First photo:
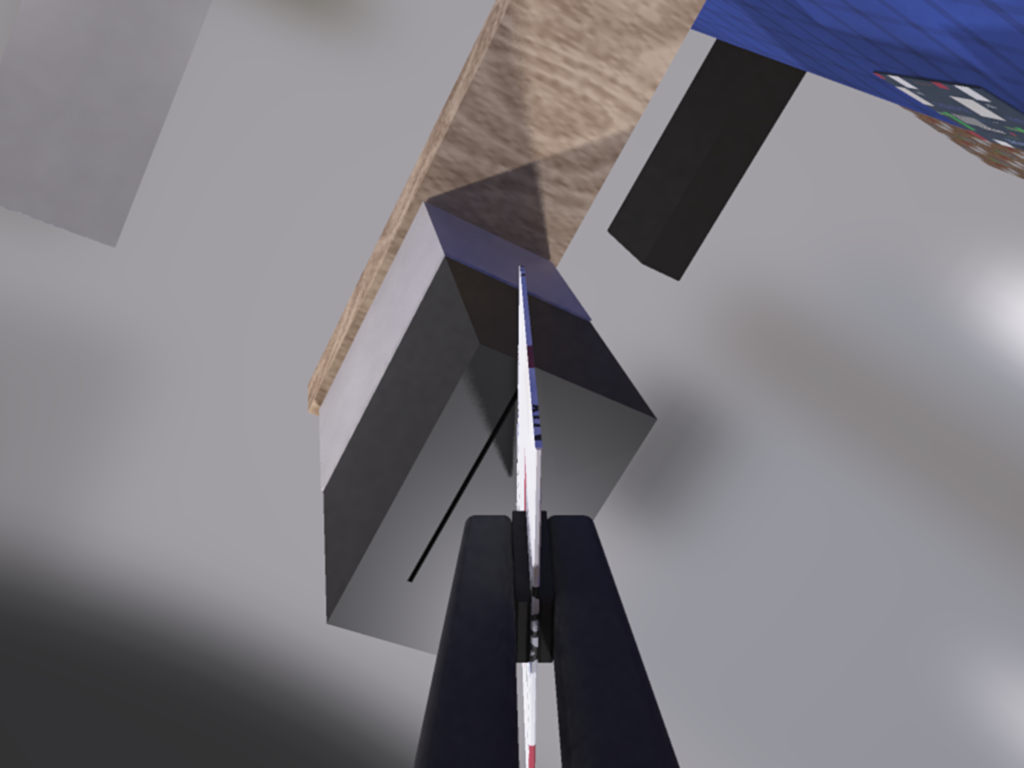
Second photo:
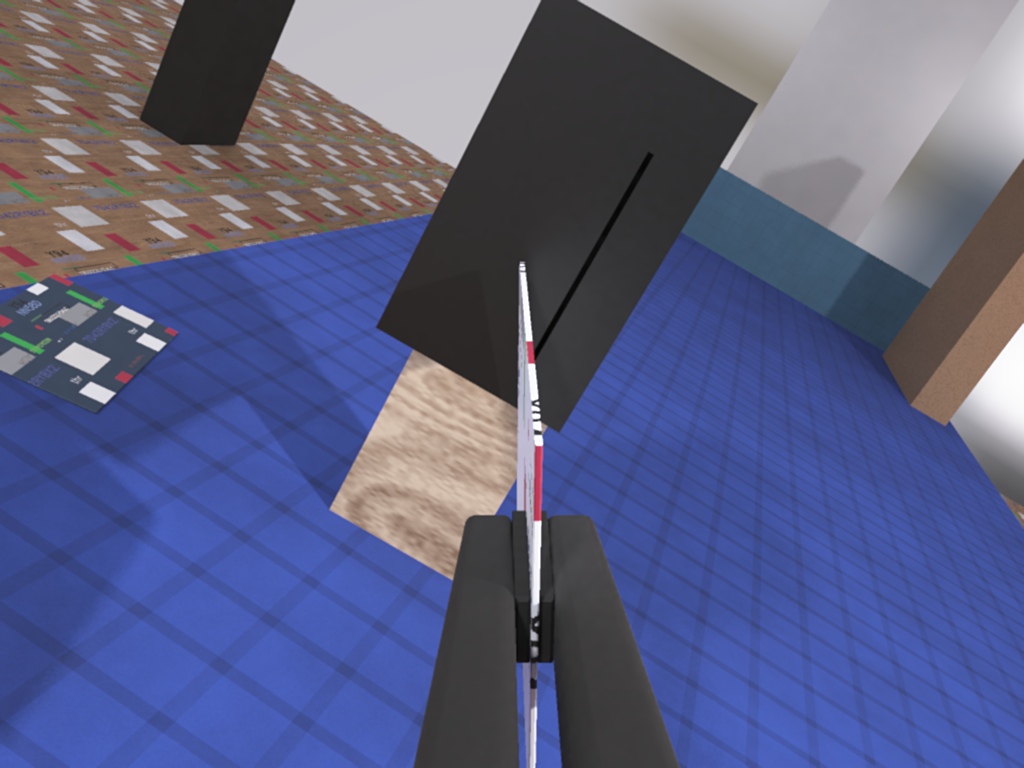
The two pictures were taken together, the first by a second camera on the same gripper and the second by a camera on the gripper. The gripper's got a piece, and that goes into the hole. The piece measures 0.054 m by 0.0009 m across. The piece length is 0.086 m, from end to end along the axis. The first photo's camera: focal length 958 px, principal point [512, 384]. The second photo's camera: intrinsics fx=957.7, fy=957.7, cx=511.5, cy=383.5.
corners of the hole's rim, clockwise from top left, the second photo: [645, 156], [651, 159], [523, 380], [518, 377]
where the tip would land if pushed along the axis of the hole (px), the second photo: [522, 384]
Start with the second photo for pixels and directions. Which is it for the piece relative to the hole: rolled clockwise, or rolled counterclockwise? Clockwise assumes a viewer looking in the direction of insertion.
counterclockwise
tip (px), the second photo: [520, 387]
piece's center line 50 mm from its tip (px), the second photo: [526, 501]
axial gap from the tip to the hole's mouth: 2.4 mm
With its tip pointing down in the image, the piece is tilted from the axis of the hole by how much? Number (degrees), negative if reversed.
-5
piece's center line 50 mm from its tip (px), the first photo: [526, 504]
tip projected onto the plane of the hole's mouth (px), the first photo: [518, 385]
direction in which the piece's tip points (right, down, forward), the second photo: [-0.01, -0.36, 0.93]
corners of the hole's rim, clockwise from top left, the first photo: [516, 389], [521, 391], [413, 579], [408, 577]
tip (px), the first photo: [520, 390]
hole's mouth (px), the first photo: [463, 488]
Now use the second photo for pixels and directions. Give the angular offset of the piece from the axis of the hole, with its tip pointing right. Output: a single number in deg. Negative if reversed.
-10
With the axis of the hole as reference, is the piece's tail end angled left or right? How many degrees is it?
right, 10°
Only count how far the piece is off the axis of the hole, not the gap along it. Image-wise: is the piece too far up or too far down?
Too far down
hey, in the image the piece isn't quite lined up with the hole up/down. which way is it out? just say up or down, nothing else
down
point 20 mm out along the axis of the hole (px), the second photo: [572, 291]
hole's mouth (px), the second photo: [582, 273]
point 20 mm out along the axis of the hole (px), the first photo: [477, 540]
